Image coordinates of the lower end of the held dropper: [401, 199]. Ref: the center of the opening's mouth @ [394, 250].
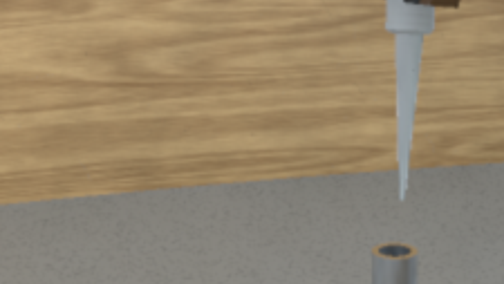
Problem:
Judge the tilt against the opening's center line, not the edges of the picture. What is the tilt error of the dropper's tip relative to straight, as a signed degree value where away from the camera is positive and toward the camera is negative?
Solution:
-8°

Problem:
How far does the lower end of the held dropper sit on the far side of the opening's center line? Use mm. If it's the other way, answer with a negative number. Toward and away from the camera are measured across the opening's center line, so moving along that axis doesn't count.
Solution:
8

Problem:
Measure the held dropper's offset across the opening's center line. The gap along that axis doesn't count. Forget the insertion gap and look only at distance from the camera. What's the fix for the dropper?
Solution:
Move it toward the camera.
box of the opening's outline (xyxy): [378, 245, 411, 256]
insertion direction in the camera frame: [-0.03, 0.91, 0.41]
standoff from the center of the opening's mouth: 12 mm
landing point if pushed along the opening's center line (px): [401, 240]
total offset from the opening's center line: 8 mm
